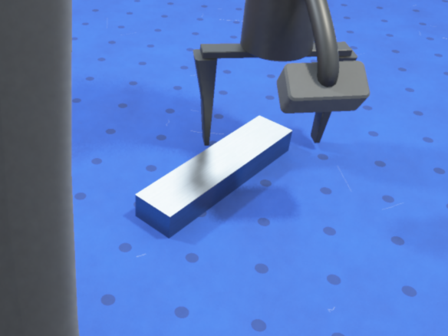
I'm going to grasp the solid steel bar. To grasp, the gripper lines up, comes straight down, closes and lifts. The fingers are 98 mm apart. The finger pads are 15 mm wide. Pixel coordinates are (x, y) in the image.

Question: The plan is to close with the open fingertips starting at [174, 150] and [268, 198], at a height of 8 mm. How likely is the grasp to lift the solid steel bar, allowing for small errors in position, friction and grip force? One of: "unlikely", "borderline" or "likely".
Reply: likely
